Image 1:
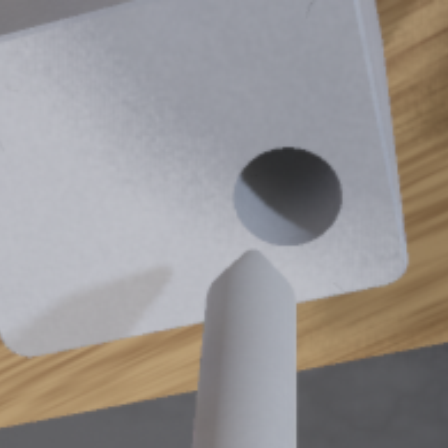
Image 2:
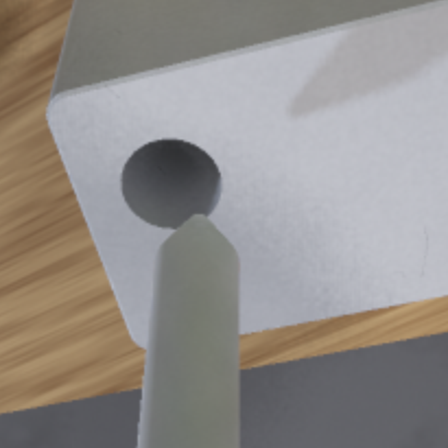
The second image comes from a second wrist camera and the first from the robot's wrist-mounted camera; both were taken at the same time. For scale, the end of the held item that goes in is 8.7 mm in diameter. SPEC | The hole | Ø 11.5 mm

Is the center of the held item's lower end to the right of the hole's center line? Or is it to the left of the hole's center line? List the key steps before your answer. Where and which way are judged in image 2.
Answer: Tip at x=199, y=222, hole at x=171, y=185
Gap along the axis ≈ 9.5 mm
Pushed straight in, it lands at x=201, y=175
Its miss has a component of 29.3 px to the right
Scale that way ≈ 8.86 px/mm
Offset = 29.3 / 8.86 = 3.3 mm
So: right
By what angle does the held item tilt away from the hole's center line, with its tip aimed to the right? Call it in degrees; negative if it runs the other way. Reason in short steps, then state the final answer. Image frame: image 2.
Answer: Tip at x=199, y=222
30 mm back along its center line: x=190, y=413
If it were straight, that would be at x=190, y=413
The difference has a component of 0.0 px to the right
At about 11.37 px/mm, that's 0.0 / 11.37 = 0.0 mm
Its rear end leans asin(0.0 / 30) = 0° that way
So: 0
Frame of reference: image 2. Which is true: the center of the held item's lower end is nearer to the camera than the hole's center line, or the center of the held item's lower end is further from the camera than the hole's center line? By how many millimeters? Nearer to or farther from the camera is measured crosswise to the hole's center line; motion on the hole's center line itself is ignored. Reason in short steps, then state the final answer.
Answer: Image 2: tip at x=199, y=222, hole at x=171, y=185
Image 1: tip at x=253, y=258, hole at x=287, y=198
Let g be the gap along the axis, d the offset away from image 2's camera, and s the offset to the right in image 2
s ≈ 3.3 mm
In image 2 it looks 3.5 mm out along the axis: 0.52 g + 0.86 d - 0.02 s = 3.5
In image 1 it looks 5.8 mm out along the axis: 0.5 g - 0.87 d - 0.07 s = 5.8
Solving: g = 9.4 mm, d = -1.5 mm
So: 1.5 mm nearer
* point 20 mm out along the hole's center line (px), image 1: x=286, y=309
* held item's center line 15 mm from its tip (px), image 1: x=248, y=348
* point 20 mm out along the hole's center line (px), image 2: x=162, y=291
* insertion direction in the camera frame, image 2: [0.02, -0.73, 0.69]
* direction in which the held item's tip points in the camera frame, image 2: [0.02, -0.73, 0.69]
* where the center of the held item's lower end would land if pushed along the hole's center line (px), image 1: x=255, y=209
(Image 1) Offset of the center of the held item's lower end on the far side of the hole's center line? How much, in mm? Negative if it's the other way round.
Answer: 1.4
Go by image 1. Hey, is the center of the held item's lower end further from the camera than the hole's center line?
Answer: yes
